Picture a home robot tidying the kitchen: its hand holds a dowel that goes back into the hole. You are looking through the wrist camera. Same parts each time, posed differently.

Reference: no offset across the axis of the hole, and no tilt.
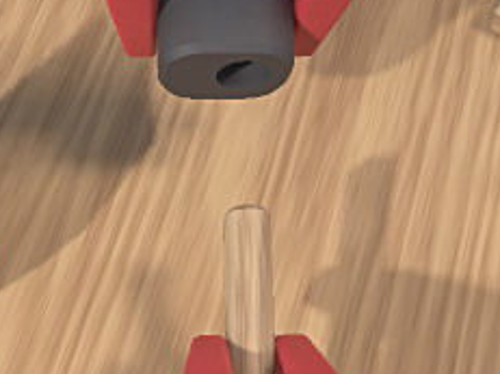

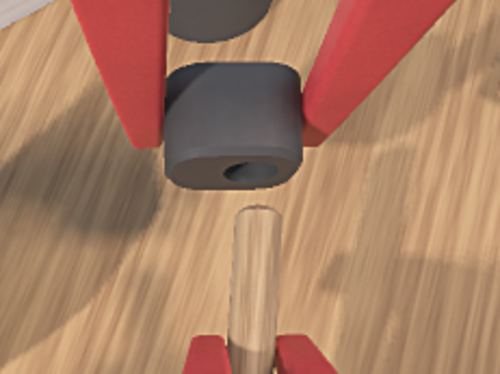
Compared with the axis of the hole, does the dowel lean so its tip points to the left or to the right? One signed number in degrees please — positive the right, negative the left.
5
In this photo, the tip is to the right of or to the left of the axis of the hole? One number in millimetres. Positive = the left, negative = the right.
-1
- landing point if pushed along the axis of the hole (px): [258, 172]

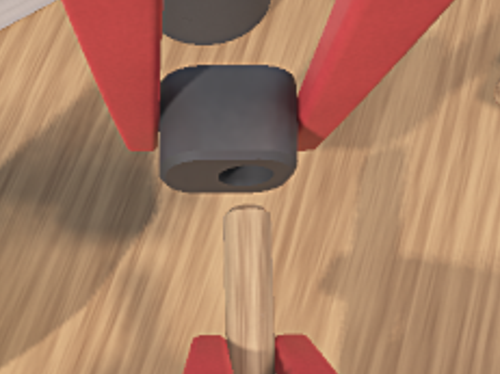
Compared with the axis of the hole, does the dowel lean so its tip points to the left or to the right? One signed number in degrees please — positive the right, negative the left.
0
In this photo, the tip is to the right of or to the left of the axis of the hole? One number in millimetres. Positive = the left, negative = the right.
0
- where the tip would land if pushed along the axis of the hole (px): [245, 176]

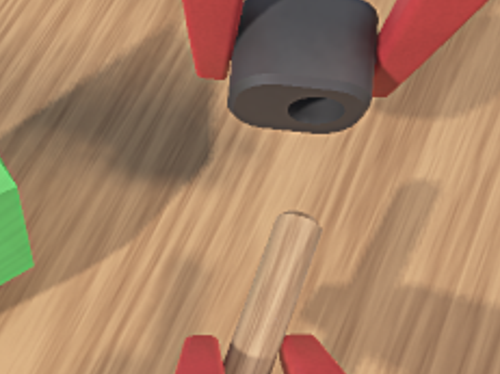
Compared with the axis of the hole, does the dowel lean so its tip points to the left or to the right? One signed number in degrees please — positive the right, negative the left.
14
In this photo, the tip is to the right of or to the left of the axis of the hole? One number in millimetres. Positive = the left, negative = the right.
1
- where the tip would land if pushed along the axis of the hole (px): [310, 120]

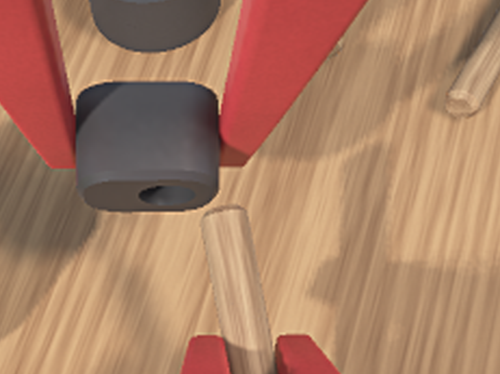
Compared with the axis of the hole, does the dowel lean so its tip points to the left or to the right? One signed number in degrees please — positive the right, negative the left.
-10
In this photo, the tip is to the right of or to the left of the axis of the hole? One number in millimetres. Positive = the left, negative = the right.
-11
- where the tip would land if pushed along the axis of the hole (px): [221, 199]

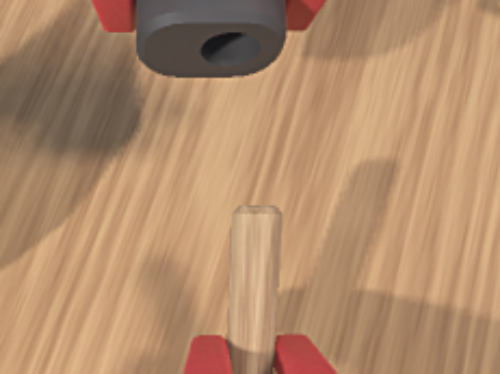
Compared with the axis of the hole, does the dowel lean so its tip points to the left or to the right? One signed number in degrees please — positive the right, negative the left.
4
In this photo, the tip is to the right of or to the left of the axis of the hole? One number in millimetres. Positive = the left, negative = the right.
-4
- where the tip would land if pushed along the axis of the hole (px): [253, 59]

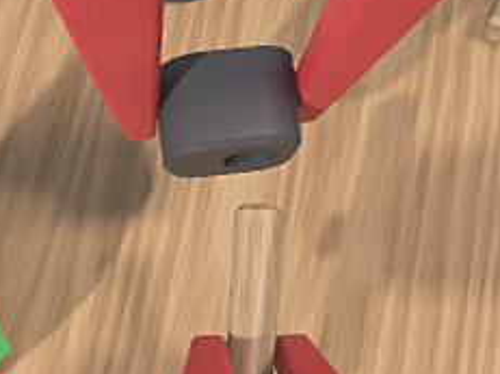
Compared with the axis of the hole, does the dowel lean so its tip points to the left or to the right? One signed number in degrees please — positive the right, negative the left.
10
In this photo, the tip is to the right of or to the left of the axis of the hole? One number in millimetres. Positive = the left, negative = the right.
-1
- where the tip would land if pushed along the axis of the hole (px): [253, 150]

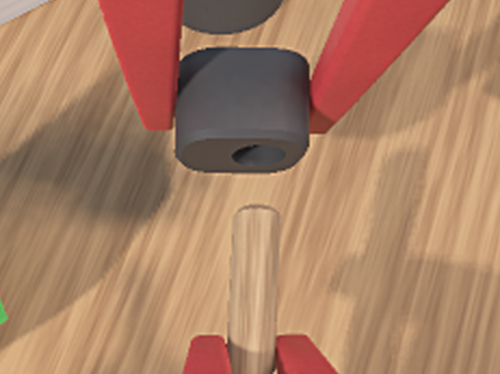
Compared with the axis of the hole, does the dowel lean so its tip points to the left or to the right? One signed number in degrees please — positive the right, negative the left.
2
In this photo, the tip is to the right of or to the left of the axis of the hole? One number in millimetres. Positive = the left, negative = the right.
0
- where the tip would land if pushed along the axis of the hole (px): [257, 146]
